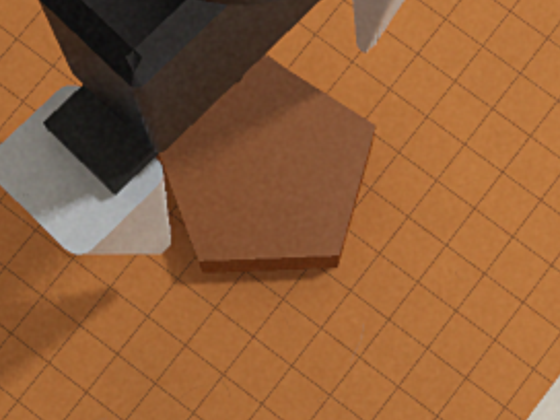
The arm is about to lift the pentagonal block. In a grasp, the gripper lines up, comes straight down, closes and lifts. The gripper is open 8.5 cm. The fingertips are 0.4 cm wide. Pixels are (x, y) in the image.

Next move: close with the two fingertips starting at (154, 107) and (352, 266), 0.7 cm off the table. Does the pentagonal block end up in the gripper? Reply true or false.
true
